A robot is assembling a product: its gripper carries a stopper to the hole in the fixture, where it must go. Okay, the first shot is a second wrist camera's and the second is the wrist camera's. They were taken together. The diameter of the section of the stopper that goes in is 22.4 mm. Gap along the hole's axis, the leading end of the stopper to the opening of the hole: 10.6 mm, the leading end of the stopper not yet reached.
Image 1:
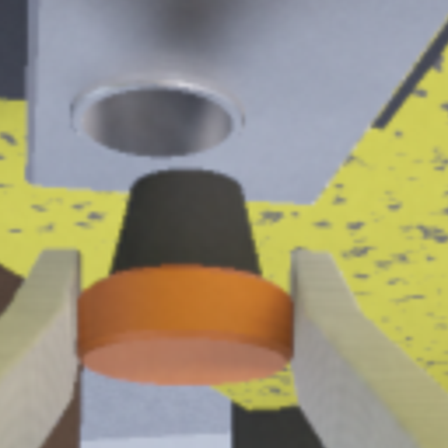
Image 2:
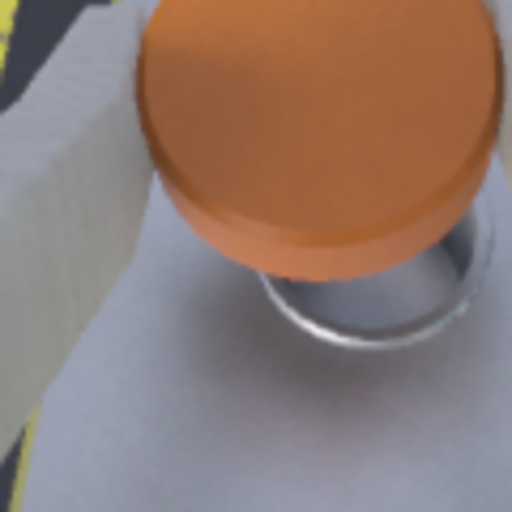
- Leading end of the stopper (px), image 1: [186, 191]
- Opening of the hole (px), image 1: [157, 125]
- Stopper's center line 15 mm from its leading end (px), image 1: [185, 286]
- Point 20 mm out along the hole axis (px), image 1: [155, 250]
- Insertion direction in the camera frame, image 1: [0.01, -0.98, 0.21]
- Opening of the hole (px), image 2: [370, 223]
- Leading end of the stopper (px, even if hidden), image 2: [326, 187]
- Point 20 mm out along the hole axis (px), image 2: [371, 147]
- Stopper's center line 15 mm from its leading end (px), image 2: [322, 124]
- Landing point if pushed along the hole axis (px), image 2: [329, 225]
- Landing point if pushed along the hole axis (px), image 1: [187, 126]
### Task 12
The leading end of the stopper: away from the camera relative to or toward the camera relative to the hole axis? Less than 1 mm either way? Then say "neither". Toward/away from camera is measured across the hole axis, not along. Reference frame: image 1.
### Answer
neither
